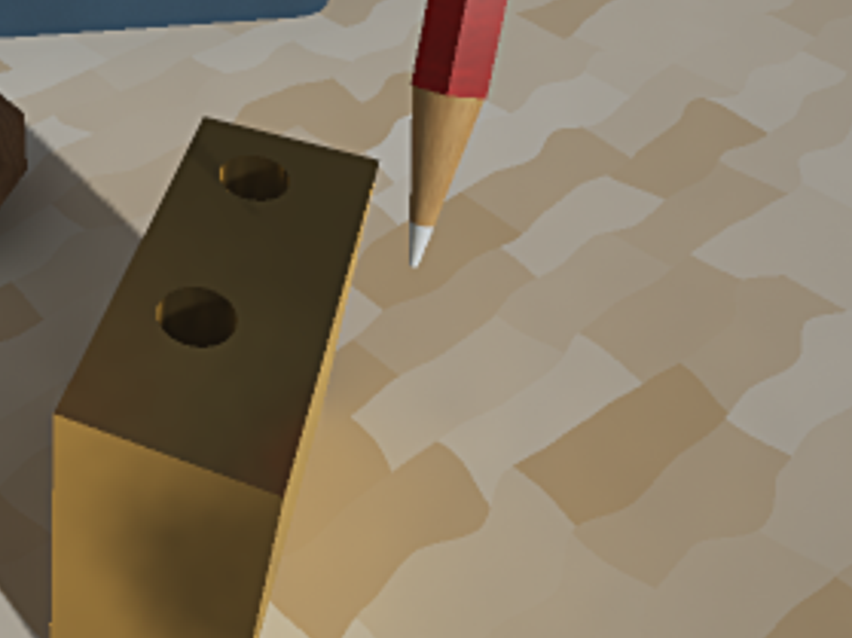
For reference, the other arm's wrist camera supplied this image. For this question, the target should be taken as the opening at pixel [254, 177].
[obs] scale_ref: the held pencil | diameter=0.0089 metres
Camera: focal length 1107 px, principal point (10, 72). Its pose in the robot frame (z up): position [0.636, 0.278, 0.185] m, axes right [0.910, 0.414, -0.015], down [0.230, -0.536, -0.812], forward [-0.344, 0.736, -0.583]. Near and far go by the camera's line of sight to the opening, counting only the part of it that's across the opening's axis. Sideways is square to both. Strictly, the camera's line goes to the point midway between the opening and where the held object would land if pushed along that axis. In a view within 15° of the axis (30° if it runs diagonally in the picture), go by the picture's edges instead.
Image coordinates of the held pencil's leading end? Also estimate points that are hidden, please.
(413, 265)
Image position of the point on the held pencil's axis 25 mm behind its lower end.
(456, 50)
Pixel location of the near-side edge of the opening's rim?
(248, 199)
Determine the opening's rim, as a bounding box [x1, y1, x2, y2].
[220, 155, 289, 200]
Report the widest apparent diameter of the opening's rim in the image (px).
71 px
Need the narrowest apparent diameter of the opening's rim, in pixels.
45 px
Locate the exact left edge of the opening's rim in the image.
(220, 170)
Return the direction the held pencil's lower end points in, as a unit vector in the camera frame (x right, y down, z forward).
[-0.11, 0.97, 0.23]
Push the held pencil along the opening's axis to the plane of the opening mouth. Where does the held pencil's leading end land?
(395, 329)
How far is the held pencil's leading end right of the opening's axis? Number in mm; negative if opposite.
21
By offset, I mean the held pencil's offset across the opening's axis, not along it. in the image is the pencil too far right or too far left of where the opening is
too far right
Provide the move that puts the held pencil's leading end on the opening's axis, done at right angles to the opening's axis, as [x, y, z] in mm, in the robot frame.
[-22.0, 20.1, 0.0]
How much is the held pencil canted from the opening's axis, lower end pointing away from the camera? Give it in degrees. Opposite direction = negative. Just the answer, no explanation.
-24
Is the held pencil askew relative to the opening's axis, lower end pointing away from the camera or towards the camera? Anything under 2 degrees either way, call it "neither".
Towards
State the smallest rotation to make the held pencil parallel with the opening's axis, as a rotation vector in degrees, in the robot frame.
[23, 3, 0]
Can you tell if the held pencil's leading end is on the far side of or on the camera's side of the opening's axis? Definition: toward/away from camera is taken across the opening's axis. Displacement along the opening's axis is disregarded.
Camera's side
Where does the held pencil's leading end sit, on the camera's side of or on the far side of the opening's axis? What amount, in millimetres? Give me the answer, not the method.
Camera's side, 22 mm
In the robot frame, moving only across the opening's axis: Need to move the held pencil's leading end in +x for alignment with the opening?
No
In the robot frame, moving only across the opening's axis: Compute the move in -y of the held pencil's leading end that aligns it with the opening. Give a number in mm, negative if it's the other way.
-20
